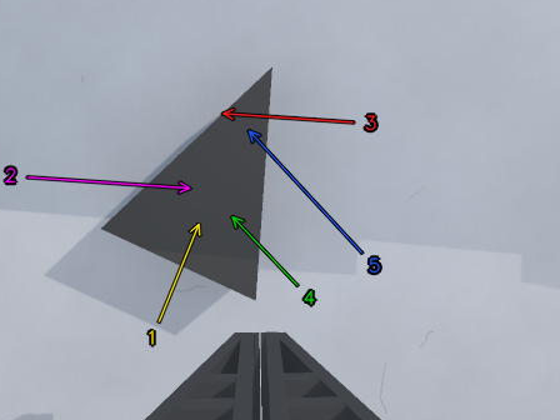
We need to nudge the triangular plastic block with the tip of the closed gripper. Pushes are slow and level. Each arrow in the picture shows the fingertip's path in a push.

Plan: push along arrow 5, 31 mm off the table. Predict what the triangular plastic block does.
It slides, and turns counterclockwise by about 25° (seen from above).
